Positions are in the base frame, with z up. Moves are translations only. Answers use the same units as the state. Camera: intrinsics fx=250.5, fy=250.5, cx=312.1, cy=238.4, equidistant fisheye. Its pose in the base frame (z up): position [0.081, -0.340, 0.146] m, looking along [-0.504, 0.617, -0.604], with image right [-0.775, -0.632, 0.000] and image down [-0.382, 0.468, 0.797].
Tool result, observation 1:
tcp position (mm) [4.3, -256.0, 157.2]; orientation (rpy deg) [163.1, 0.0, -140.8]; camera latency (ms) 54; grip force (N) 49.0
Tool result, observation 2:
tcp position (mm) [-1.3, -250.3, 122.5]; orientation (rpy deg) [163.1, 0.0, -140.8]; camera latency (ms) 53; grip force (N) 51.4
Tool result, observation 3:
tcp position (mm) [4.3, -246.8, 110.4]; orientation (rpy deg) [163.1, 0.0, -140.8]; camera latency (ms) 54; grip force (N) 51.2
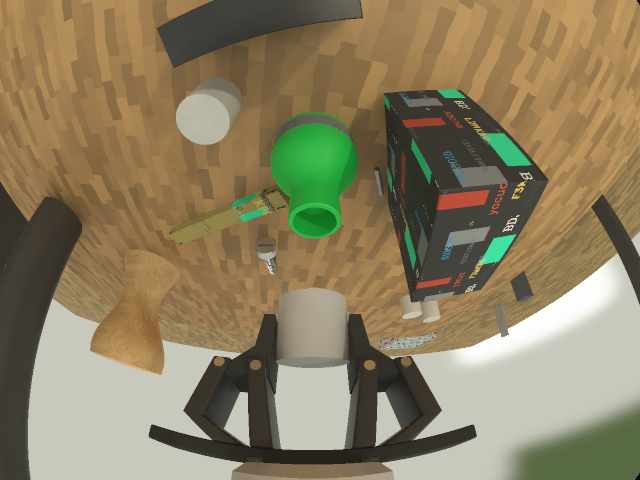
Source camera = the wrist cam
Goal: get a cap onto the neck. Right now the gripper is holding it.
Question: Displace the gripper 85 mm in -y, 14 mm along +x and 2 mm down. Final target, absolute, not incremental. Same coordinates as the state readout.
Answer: [18.3, -331.8, 108.4]

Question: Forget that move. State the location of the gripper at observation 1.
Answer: [4.3, -256.0, 157.2]

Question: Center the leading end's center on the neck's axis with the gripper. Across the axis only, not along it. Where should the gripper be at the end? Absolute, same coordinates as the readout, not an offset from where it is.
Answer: [15.2, -261.9, 110.4]
